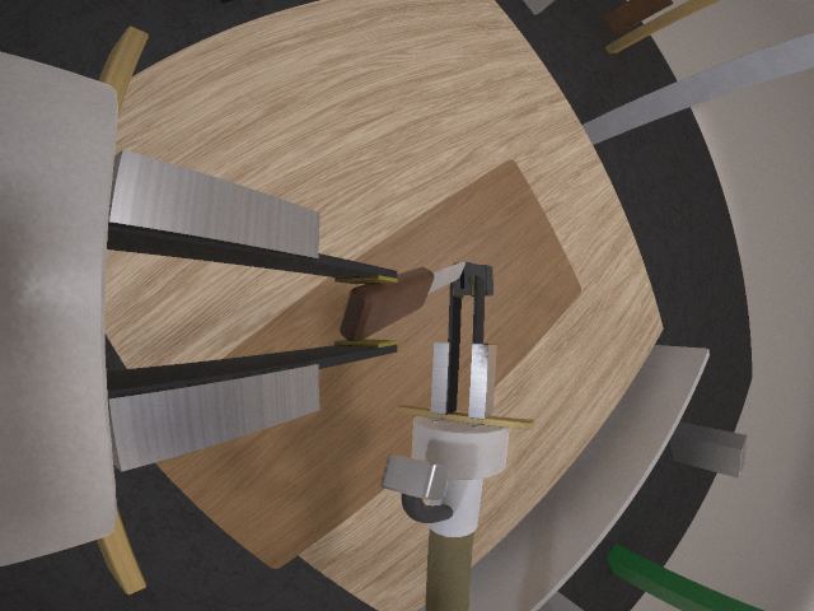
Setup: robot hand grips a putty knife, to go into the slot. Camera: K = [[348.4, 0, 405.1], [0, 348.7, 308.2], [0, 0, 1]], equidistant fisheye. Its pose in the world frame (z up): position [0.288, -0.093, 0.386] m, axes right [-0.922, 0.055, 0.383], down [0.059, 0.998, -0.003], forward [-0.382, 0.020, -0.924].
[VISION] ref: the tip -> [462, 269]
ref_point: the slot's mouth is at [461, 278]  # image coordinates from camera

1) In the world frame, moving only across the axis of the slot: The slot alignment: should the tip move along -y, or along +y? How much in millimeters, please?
5.7 mm +y

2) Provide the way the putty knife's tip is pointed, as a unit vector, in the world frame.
[-0.76, -0.19, -0.62]

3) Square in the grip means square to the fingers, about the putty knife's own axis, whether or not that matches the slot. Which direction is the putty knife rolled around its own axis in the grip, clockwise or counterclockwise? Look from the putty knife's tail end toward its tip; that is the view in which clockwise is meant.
clockwise

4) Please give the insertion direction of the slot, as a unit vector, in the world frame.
[-0.78, 0.00, -0.62]

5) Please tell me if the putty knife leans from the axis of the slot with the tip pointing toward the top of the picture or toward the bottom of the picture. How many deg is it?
11° up

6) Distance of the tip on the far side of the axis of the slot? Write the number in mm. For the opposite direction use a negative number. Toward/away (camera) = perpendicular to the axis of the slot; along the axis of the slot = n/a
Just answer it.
-5.8

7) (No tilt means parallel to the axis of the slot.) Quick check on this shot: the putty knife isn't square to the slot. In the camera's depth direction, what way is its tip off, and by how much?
Away from the camera, 3°

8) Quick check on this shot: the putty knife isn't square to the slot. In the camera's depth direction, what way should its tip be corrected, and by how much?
Toward the camera, 3°

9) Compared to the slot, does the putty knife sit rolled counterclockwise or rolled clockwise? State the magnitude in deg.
29° clockwise

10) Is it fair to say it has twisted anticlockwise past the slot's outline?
No
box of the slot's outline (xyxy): [459, 269, 464, 288]
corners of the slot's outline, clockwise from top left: [459, 269], [463, 269], [464, 288], [460, 288]
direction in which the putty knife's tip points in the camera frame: [0.46, -0.23, 0.86]
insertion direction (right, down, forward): [0.48, -0.04, 0.87]
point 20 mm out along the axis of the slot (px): [452, 277]

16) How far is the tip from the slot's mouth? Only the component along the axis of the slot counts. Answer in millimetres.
Unclear from this far: probably 10 to 39 mm. A closer look would help.
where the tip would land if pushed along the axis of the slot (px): [469, 271]
